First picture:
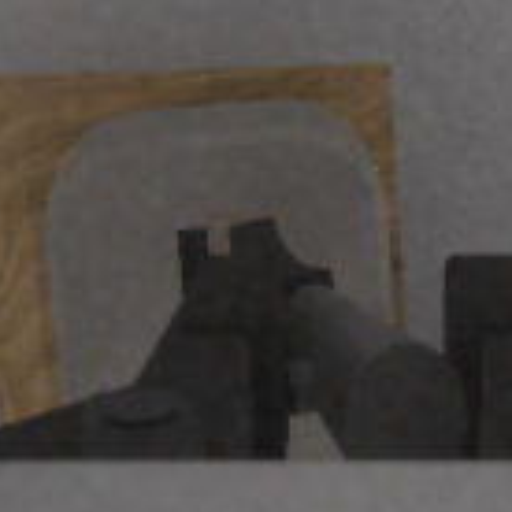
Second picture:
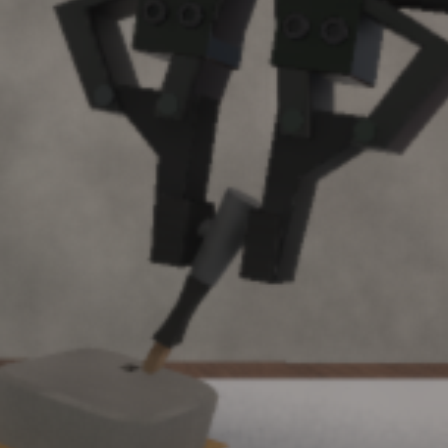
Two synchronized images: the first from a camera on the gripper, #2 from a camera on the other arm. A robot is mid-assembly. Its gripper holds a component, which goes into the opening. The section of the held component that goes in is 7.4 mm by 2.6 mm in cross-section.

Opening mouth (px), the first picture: x=195, y=266
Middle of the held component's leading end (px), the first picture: x=232, y=247
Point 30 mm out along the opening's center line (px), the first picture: x=200, y=394
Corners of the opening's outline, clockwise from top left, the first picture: x=176, y=230, x=207, y=227, x=213, y=301, x=183, y=304
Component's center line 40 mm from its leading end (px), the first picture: x=390, y=408
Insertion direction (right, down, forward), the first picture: [-0.12, -0.18, 0.98]
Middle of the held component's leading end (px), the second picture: x=149, y=370
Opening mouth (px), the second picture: x=130, y=367
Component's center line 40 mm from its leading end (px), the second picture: x=240, y=211
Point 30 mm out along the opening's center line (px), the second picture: x=166, y=234
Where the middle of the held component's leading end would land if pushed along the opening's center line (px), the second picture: x=149, y=372
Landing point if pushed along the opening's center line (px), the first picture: x=232, y=245
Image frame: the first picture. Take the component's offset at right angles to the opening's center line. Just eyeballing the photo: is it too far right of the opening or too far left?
It's too far right.
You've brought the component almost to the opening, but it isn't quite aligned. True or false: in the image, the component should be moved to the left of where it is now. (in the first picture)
True
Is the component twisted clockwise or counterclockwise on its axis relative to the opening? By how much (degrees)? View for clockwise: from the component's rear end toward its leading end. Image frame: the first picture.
Counterclockwise, 3°
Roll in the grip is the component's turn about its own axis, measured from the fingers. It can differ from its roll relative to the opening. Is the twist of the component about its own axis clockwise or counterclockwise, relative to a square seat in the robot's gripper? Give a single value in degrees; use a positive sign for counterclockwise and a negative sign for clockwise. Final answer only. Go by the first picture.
+7
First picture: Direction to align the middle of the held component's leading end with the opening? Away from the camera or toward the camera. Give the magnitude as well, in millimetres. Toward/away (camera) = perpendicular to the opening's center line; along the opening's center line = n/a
Away, 1.7 mm
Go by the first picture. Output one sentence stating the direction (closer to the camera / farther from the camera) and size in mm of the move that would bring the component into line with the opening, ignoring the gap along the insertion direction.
Move it 1.7 mm farther from the camera.
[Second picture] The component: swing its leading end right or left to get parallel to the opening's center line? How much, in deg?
Right, 14°
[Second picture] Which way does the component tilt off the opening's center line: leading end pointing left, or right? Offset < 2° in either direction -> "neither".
Left
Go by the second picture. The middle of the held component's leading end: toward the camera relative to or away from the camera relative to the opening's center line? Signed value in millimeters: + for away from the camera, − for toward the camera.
+0.4
